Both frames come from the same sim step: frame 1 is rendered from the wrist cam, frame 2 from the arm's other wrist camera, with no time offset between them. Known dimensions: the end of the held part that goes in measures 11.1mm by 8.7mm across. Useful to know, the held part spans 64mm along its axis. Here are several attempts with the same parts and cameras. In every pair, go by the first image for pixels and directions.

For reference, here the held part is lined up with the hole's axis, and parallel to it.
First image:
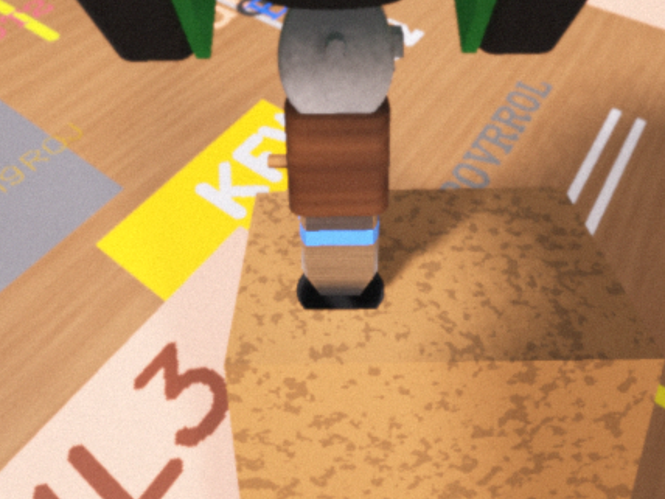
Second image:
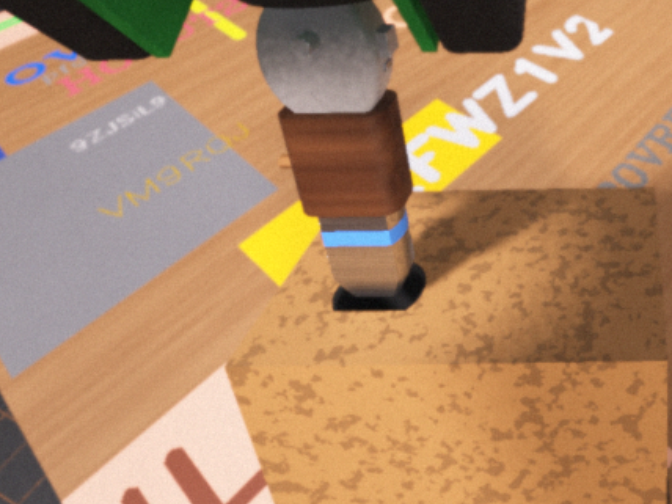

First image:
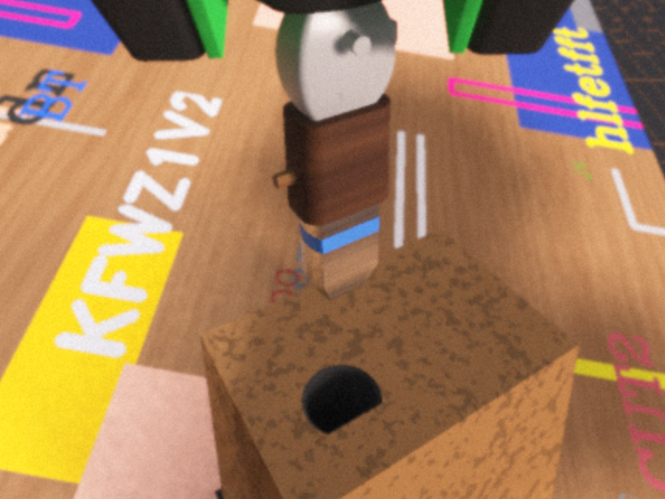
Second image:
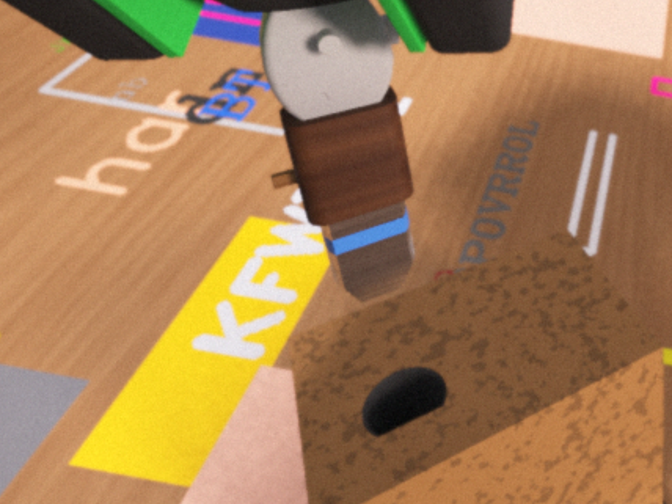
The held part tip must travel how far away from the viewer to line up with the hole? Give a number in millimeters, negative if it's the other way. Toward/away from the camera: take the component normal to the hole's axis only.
0.2
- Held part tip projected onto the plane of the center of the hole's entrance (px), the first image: (342, 400)
